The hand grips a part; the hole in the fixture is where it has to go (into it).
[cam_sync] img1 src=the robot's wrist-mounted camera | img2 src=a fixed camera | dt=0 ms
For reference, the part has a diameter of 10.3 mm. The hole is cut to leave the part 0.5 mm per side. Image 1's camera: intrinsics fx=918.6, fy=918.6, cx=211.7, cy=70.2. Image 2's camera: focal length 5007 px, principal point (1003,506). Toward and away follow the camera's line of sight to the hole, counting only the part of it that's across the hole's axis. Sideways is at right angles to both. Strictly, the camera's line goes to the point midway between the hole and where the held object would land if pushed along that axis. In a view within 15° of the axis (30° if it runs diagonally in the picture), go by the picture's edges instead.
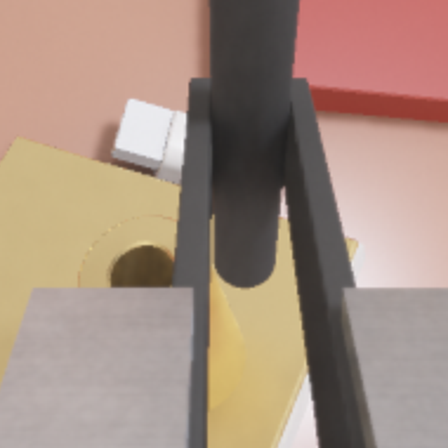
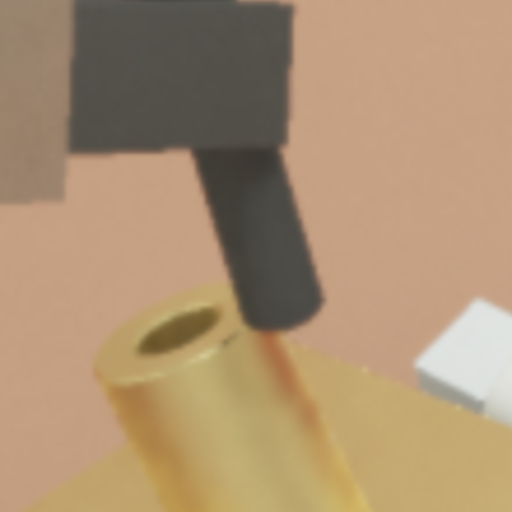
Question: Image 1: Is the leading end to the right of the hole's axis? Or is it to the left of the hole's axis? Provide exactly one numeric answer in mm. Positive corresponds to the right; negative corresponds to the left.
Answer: 16.4

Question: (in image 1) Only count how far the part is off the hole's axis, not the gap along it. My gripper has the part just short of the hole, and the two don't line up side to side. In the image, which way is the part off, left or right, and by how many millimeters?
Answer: Right, 16.4 mm

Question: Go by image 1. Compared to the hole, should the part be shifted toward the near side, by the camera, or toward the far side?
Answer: Toward the far side, 7.5 mm.

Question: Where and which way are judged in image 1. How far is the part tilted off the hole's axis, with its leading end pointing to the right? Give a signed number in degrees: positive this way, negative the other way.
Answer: -10.3

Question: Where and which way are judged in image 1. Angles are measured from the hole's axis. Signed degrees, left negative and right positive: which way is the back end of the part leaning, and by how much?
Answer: +10.3°
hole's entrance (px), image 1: (141,273)
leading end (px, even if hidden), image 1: (244,262)
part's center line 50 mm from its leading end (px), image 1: (251,71)
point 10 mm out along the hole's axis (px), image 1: (125,245)
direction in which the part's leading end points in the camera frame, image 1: [0.01, 0.63, 0.77]
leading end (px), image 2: (284,313)
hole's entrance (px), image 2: (177,329)
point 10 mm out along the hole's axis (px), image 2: (142,259)
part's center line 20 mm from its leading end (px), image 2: (241,171)
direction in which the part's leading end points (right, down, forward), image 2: [0.17, 0.82, 0.55]
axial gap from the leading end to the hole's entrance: 1.0 mm
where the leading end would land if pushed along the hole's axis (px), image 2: (288,320)
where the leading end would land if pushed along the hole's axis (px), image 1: (245,264)

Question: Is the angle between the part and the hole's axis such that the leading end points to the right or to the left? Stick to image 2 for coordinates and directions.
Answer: left
